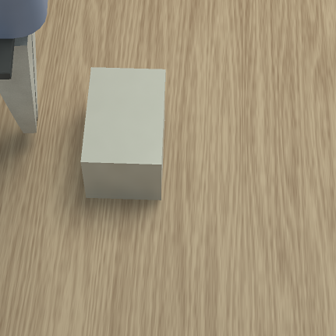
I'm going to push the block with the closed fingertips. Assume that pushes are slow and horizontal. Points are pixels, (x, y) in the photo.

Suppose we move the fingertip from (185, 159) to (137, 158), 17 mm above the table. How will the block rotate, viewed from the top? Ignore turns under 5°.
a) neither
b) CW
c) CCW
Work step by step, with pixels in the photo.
In the photo, it goes mostly left.
The center of mass is at (126, 133). Projected to the push's height, it's at (126, 138).
The push's line passes below the center of mass.
Pushing left, below the center of mass, turns it clockwise.
Answer: b
